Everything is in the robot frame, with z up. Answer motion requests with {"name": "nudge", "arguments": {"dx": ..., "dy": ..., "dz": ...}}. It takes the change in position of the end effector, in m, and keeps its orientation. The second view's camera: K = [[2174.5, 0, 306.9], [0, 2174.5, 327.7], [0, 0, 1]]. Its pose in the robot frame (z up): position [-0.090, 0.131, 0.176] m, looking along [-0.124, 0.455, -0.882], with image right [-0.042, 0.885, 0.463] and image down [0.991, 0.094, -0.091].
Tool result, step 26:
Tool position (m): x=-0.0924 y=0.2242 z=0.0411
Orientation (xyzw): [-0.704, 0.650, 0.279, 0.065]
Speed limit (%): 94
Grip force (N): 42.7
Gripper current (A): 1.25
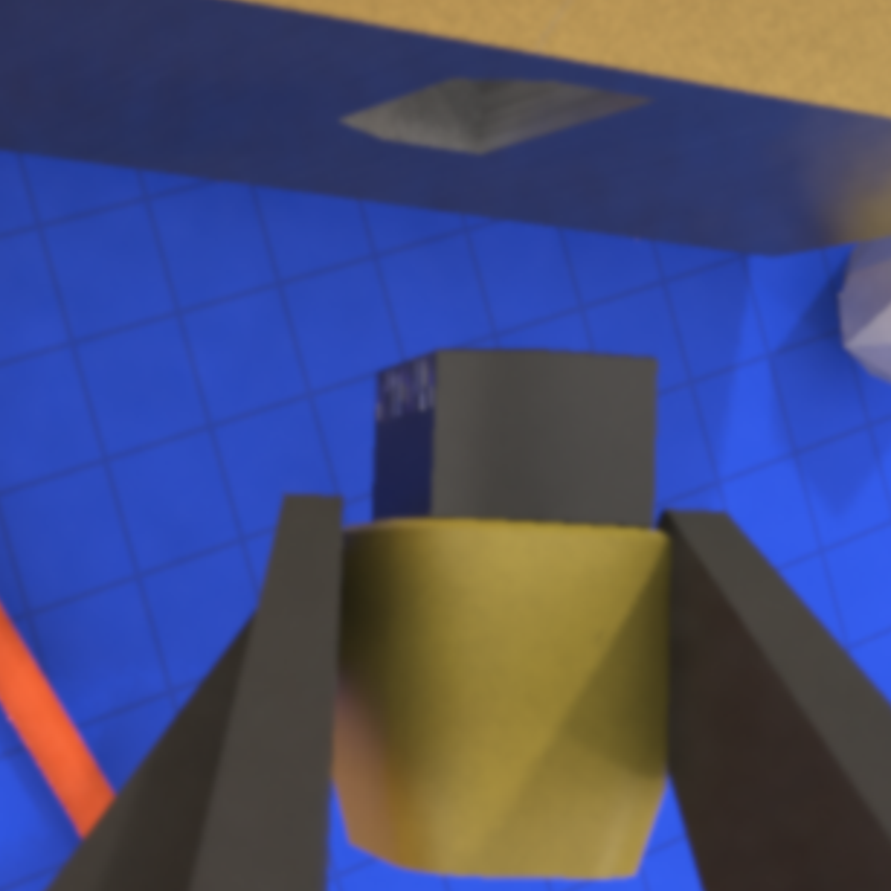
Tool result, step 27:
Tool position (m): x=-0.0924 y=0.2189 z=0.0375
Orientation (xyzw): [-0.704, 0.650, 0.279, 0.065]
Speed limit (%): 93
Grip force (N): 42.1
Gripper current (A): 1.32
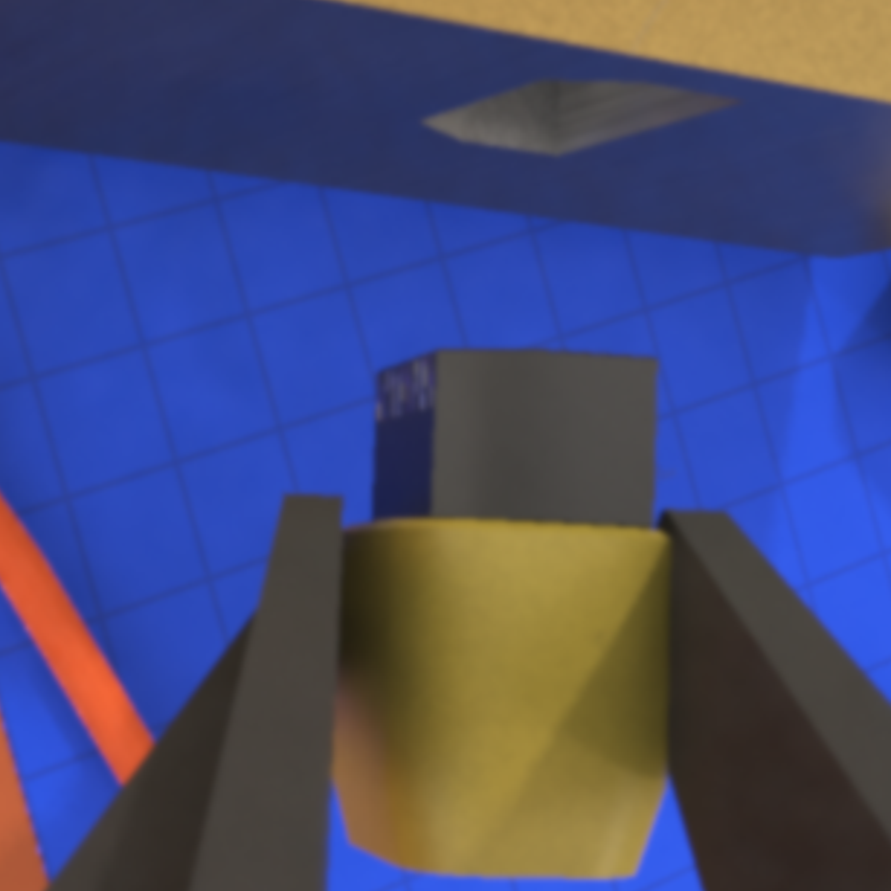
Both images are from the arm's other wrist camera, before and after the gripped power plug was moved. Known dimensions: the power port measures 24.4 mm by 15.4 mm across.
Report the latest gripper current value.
1.32 A

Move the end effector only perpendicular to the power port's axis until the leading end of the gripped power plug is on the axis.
{"name": "nudge", "arguments": {"dx": 0.0000, "dy": 0.0051, "dz": -0.0005}}
